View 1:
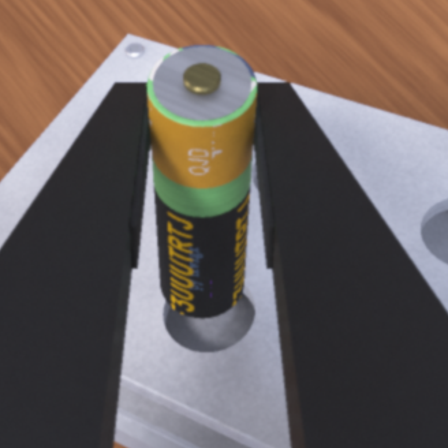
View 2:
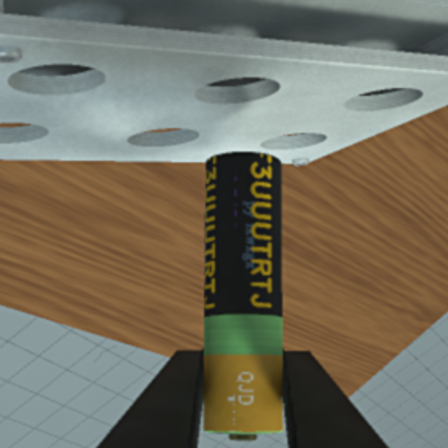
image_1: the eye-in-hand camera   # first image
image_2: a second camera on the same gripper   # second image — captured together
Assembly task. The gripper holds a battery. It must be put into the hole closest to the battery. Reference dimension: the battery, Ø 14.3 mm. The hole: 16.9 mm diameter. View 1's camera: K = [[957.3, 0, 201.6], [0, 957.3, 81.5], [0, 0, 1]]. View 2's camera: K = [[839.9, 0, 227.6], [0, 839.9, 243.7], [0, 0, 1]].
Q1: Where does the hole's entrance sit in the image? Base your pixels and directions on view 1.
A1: (209, 310)

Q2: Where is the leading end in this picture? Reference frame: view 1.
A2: (202, 281)

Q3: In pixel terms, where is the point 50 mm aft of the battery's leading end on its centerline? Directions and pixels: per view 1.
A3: (202, 82)

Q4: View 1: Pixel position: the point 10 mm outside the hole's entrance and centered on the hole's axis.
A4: (203, 279)

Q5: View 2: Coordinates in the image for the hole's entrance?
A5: (237, 91)

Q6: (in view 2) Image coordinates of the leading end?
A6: (243, 160)

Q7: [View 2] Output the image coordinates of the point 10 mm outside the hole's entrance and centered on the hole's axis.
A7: (242, 141)

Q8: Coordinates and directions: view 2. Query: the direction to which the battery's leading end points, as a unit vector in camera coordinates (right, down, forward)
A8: [0.01, -0.98, 0.18]

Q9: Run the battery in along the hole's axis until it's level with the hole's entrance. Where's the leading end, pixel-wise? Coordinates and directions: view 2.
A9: (235, 86)

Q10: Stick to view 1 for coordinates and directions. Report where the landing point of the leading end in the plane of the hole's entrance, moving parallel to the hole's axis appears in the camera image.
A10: (210, 327)

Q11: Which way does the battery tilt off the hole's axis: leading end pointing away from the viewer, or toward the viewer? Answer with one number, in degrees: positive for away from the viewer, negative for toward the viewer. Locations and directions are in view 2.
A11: +4

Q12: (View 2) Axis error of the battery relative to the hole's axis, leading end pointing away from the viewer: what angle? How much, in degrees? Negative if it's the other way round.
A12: +4

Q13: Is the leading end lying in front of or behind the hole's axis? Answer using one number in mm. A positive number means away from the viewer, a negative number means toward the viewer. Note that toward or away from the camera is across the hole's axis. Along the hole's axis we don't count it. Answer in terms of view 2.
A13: -3.5

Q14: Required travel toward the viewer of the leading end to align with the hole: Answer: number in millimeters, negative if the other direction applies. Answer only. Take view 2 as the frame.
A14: -3.5

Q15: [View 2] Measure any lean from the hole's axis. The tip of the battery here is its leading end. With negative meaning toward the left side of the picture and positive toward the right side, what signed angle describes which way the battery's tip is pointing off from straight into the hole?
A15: +6°

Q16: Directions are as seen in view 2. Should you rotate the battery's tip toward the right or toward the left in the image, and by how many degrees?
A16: Toward the left, 6°
